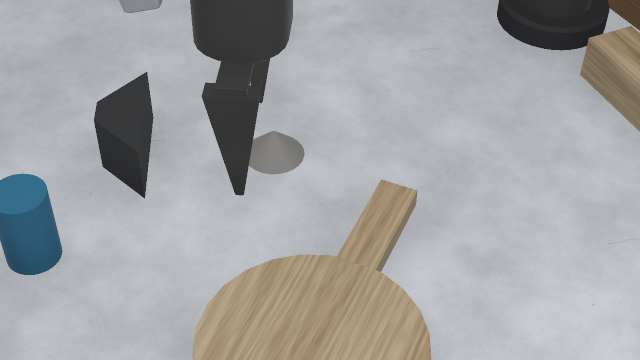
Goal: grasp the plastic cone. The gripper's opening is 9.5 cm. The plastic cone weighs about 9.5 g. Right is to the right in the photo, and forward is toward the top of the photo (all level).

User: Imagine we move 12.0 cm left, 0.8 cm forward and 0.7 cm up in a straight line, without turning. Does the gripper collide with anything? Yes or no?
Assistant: Yes
